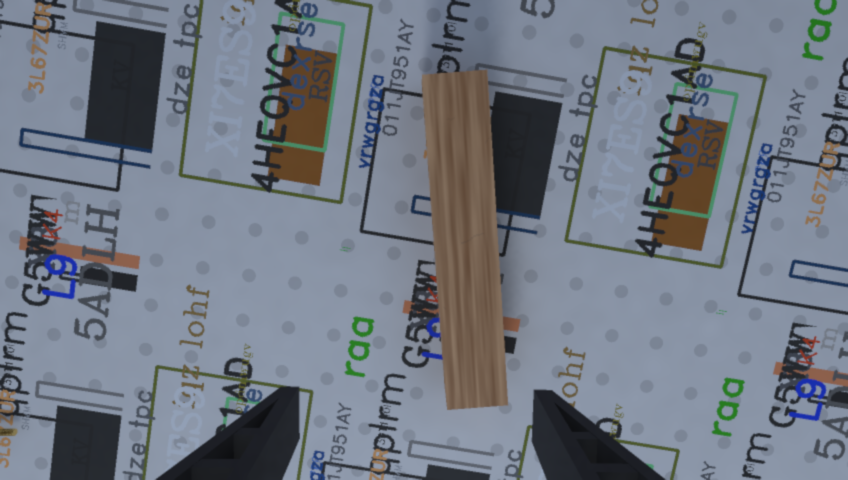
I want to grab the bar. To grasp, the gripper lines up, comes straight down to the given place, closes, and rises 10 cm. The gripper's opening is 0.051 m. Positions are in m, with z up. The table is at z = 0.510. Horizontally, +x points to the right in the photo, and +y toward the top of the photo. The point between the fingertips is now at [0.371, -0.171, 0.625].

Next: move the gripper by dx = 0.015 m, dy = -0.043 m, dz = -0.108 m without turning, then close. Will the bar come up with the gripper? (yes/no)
no
